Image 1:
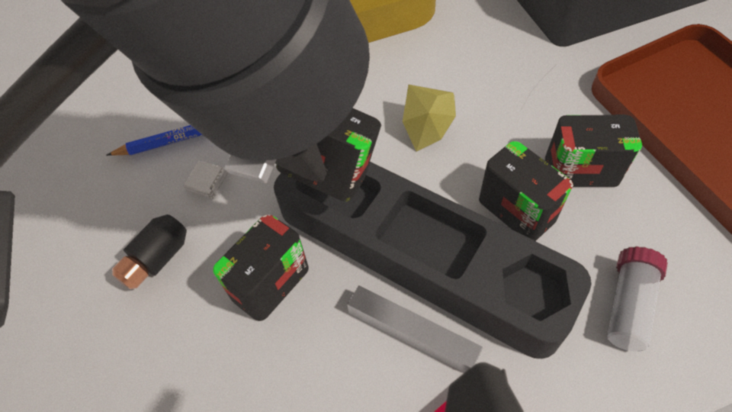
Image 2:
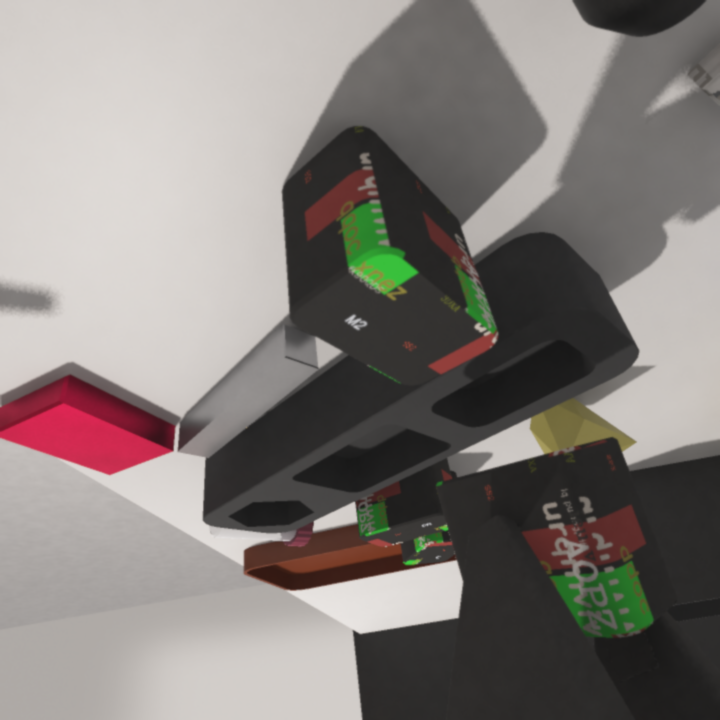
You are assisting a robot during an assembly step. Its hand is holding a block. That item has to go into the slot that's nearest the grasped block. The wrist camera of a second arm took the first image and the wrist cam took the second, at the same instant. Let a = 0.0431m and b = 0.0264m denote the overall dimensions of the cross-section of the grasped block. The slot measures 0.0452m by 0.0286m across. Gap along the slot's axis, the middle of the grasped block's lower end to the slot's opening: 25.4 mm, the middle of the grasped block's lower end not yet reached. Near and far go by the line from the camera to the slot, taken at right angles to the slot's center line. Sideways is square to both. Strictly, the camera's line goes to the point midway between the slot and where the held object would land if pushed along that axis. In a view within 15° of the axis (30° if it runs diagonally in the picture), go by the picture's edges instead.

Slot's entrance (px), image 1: (337, 185)
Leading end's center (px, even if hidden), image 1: (321, 172)
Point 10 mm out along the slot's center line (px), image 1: (336, 175)
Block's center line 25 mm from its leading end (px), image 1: (329, 136)
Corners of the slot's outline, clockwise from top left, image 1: (319, 151), (385, 184), (357, 221), (291, 186)
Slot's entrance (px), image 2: (510, 389)
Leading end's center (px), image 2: (520, 460)
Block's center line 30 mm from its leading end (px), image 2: (560, 583)
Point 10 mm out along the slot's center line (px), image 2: (521, 418)
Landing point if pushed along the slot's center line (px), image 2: (493, 377)
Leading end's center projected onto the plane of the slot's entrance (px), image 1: (326, 198)

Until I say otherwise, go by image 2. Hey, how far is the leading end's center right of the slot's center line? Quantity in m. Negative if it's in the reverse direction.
-0.004

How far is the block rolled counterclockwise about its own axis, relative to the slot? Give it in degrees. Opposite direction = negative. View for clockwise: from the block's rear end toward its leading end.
10

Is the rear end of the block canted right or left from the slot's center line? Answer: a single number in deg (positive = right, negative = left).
0

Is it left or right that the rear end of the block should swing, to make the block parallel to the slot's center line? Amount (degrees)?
0°

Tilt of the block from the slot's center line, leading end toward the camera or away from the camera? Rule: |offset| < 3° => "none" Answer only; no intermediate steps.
Toward

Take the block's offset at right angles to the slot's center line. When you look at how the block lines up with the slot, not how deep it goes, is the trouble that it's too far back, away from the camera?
No

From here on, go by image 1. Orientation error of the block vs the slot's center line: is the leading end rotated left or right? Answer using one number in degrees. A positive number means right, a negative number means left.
-18

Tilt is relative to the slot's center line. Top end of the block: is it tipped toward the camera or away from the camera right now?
away

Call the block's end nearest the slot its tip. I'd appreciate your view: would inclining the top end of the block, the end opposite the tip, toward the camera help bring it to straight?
Yes
